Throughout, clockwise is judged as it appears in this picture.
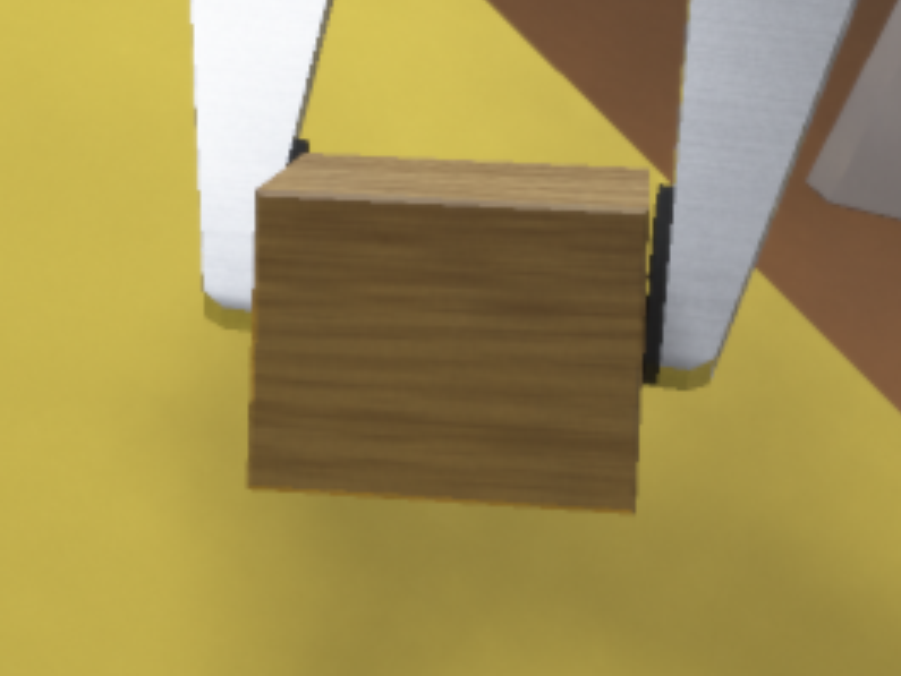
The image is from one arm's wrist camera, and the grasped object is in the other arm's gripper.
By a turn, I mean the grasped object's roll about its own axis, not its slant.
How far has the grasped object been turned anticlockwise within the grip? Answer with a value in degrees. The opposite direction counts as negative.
5
